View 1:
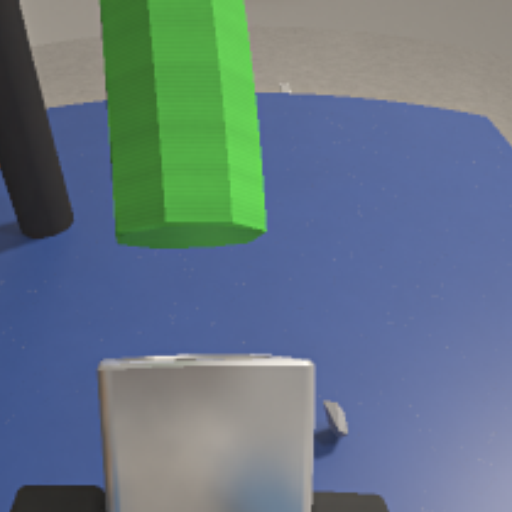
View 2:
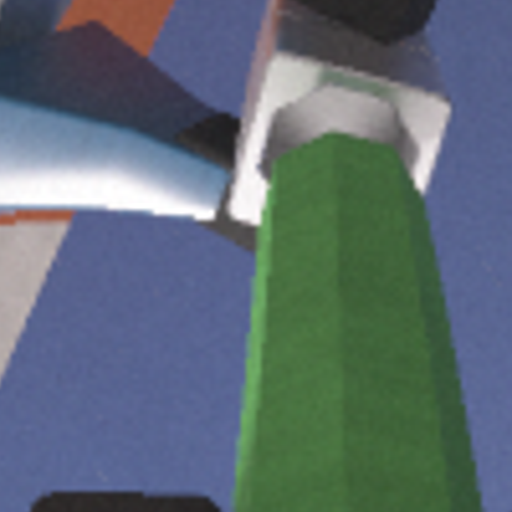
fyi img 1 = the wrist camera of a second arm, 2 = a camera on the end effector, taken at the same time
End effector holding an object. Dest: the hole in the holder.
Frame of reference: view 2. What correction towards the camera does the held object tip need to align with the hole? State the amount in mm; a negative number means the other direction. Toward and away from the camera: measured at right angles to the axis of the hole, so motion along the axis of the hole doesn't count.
0.0
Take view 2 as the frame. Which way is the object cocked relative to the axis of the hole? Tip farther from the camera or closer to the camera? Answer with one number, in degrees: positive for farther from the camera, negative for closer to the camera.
0
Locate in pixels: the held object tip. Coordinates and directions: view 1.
(189, 238)
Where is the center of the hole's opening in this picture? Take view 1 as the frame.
(194, 357)
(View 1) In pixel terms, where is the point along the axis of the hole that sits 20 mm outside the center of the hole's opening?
(183, 152)
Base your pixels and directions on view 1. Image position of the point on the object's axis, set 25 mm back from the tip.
(170, 11)
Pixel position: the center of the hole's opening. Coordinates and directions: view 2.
(339, 159)
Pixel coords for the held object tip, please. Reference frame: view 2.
(342, 204)
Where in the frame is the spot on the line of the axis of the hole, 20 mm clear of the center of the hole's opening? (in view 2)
(343, 243)
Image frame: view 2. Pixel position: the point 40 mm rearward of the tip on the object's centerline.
(353, 454)
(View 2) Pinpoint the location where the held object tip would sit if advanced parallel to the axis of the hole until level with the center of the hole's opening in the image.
(339, 159)
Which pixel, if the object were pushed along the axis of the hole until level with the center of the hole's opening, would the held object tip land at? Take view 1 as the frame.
(194, 357)
